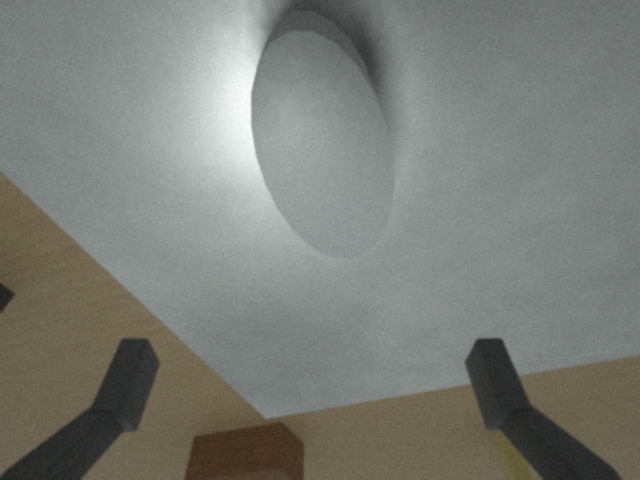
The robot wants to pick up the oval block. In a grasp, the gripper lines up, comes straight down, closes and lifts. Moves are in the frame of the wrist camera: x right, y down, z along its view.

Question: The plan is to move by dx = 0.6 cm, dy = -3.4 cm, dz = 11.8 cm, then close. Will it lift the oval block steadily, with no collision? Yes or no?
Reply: No

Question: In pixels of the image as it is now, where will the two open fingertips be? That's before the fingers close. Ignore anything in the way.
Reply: (247, 240) and (402, 240)

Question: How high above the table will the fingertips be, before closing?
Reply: 1.5 cm

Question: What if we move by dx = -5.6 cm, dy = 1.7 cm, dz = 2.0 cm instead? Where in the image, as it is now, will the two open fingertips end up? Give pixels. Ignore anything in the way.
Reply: (26, 382) and (294, 381)

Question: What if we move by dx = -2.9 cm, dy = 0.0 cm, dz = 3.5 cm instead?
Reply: (120, 324) and (361, 324)
